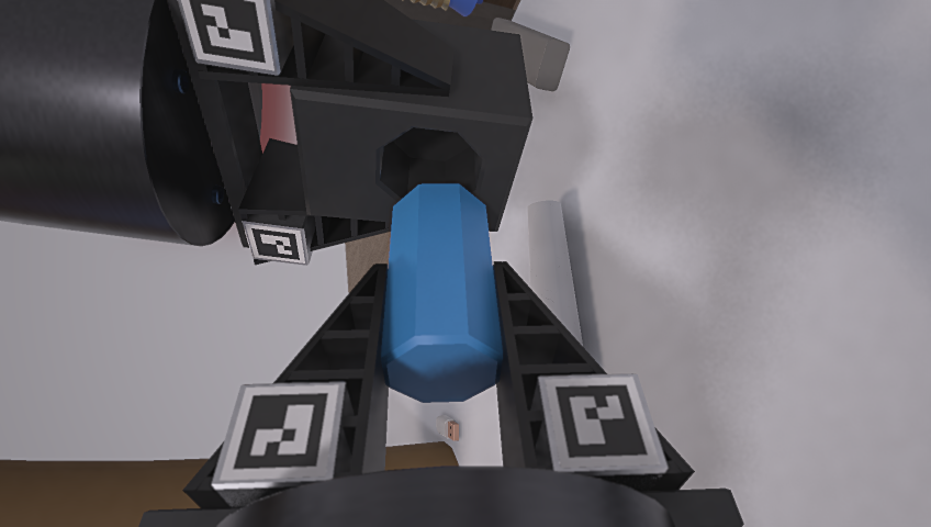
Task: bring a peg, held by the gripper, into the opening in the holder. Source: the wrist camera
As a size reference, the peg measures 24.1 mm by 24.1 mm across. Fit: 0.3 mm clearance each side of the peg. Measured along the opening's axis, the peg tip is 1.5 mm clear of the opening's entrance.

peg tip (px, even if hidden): (439, 217)
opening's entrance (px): (430, 173)
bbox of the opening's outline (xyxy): [379, 131, 481, 208]
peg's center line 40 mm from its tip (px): (441, 339)
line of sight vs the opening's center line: 42°
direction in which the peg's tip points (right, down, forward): [-0.04, -0.72, 0.69]
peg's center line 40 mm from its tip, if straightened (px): (436, 350)
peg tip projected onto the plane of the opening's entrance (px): (439, 213)
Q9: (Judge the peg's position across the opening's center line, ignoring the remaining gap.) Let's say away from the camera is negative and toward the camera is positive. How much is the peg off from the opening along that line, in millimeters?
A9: -14 mm
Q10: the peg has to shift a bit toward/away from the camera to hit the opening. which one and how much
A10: toward, 14 mm
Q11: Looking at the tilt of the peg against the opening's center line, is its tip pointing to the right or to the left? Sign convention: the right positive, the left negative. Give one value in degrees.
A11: -1
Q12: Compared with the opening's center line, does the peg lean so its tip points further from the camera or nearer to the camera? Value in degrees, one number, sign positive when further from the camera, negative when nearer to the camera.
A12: 7
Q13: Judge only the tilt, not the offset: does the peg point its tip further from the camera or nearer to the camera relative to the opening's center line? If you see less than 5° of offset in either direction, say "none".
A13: further
